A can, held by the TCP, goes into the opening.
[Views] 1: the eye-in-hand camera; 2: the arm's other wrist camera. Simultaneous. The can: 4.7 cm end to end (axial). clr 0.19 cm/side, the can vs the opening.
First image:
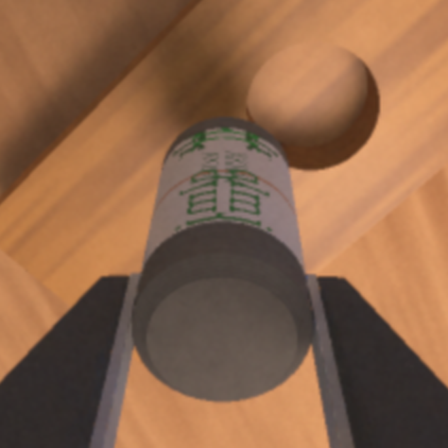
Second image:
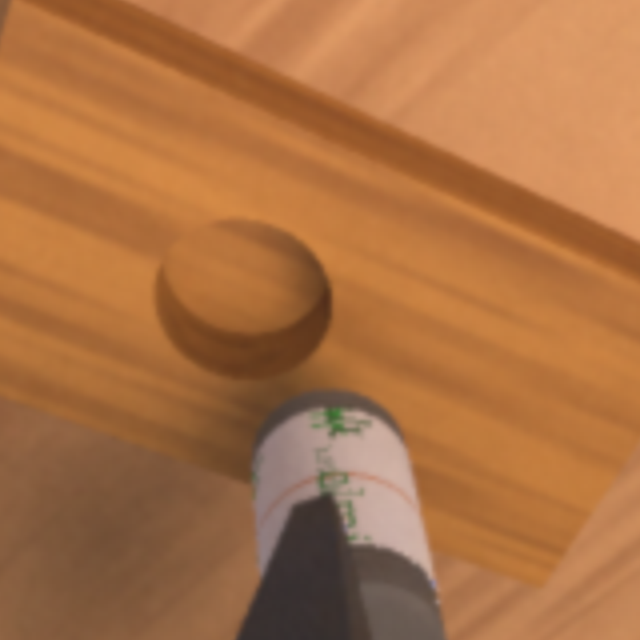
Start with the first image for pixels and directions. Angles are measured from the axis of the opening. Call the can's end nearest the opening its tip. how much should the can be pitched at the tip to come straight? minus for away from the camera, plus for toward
-3°
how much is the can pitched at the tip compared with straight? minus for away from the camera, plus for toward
+3°
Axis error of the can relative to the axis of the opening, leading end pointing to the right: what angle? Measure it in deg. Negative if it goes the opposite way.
1
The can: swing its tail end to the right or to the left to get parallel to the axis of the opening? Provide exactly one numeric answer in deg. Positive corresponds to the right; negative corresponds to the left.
1
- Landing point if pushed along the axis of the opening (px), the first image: (225, 138)
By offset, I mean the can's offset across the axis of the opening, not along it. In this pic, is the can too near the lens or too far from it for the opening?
Too far
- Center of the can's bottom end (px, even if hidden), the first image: (225, 171)
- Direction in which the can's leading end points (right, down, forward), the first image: [0.00, -0.43, 0.90]
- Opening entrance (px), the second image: (244, 302)
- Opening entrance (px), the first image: (313, 108)
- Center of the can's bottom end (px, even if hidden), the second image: (328, 449)
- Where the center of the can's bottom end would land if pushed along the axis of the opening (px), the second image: (326, 384)
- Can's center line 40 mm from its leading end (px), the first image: (222, 308)
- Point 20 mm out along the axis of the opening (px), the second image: (239, 375)
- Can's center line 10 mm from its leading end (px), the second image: (333, 489)
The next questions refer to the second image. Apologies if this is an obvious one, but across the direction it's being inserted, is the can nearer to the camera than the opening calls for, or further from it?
further
